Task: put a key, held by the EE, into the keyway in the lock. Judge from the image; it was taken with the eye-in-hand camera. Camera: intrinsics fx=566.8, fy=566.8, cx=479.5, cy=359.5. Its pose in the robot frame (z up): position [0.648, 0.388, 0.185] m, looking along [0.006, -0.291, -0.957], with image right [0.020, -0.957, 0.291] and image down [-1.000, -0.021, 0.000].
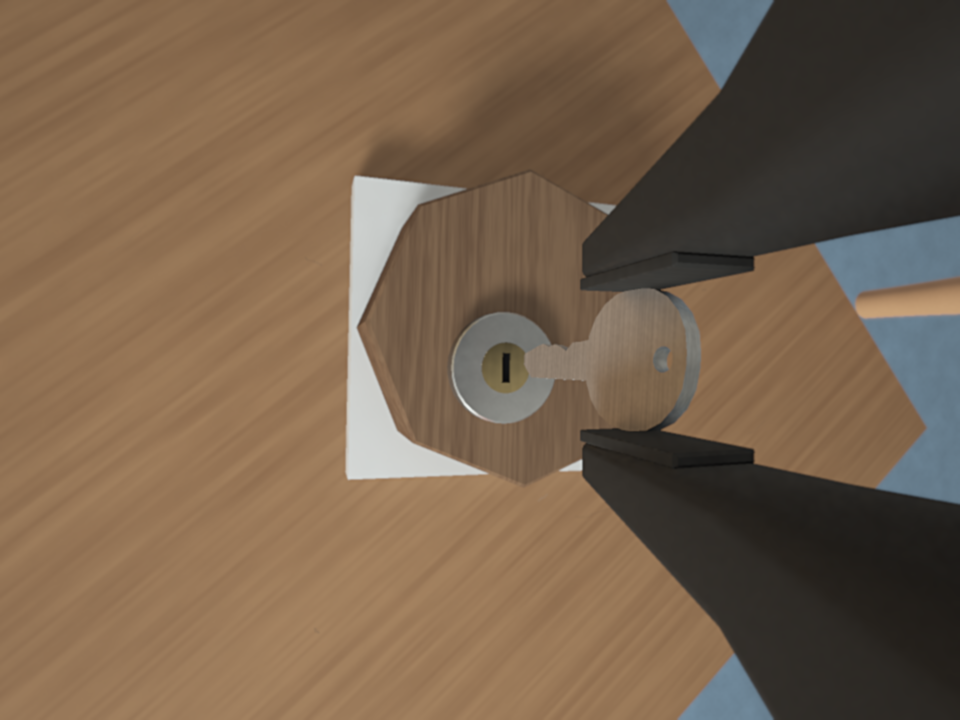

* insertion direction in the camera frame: [-0.29, 0.00, 0.96]
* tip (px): [528, 359]
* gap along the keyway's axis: 27.8 mm
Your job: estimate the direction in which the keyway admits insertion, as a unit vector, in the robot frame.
[0.00, 0.00, -1.00]
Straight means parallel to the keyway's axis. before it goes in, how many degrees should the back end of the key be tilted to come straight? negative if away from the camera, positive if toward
+11°
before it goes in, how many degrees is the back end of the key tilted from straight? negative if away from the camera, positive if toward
-11°
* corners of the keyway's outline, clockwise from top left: [502, 352], [510, 352], [509, 382], [501, 382]
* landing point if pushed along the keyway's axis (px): [488, 359]
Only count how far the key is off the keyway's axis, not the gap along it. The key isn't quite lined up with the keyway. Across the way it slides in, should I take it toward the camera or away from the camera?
away
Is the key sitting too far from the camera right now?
No
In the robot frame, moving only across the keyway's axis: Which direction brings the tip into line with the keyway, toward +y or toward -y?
-y
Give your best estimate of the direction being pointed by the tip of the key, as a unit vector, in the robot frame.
[0.00, 0.18, -0.98]
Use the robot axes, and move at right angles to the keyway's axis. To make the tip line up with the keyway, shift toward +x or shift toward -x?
-x
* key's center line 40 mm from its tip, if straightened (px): [628, 359]
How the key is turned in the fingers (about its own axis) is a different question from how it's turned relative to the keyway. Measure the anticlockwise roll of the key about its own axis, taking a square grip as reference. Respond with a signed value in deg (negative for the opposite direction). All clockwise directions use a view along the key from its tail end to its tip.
-4
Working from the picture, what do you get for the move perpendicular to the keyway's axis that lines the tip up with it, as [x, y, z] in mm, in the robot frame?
[-2.1, -4.8, 0.0]
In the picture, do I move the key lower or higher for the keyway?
Move it lower in the picture.
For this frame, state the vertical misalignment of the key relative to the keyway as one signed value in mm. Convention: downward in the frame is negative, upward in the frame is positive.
+2.1 mm
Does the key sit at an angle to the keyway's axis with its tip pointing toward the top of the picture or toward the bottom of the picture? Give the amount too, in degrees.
0°
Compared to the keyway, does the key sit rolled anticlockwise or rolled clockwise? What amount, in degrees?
clockwise, 3°
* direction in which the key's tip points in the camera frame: [-0.46, 0.00, 0.89]
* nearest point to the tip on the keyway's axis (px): [548, 369]
